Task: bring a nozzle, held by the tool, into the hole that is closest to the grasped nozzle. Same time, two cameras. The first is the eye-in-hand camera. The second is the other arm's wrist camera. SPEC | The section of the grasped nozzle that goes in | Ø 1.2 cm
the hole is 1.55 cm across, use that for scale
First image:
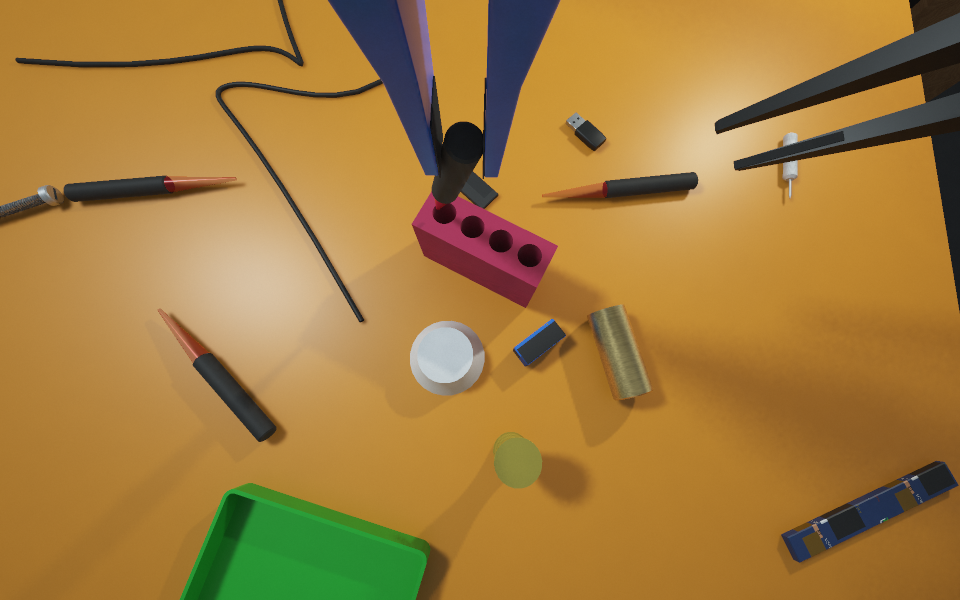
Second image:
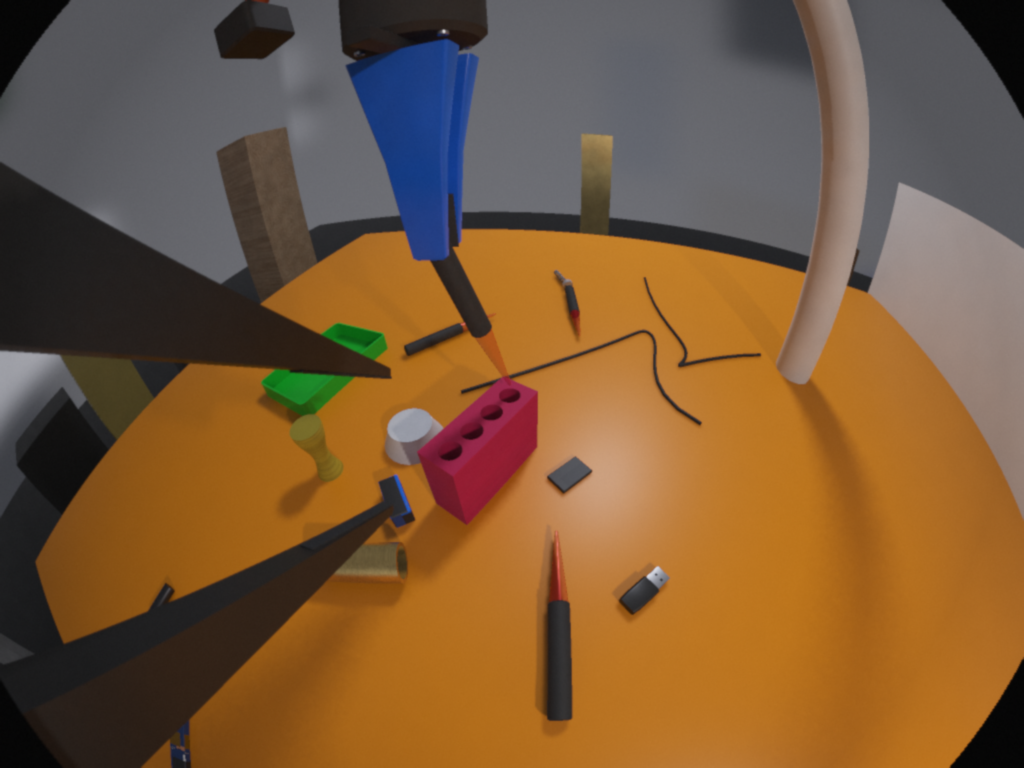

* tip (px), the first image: [437, 207]
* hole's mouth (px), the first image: [444, 212]
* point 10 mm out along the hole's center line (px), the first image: [443, 205]
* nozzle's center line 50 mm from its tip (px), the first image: [444, 190]
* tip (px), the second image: [510, 384]
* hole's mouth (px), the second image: [509, 395]
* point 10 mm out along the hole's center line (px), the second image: [509, 384]
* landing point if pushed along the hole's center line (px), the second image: [510, 392]
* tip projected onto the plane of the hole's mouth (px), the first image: [438, 212]

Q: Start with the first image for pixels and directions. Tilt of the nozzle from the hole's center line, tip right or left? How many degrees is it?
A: left, 6.4°

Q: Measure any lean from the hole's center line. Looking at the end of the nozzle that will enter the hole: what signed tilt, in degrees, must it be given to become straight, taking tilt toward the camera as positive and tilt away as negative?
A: 17.5°

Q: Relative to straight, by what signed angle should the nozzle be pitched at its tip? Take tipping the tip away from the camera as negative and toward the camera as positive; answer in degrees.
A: +17.5°

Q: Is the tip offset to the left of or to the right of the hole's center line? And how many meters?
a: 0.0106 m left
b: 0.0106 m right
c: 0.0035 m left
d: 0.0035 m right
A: c

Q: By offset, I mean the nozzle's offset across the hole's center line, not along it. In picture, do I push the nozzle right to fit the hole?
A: Yes

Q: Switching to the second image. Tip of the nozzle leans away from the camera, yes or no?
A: Yes

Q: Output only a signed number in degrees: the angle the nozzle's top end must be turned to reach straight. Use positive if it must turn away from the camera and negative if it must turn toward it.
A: 7.0
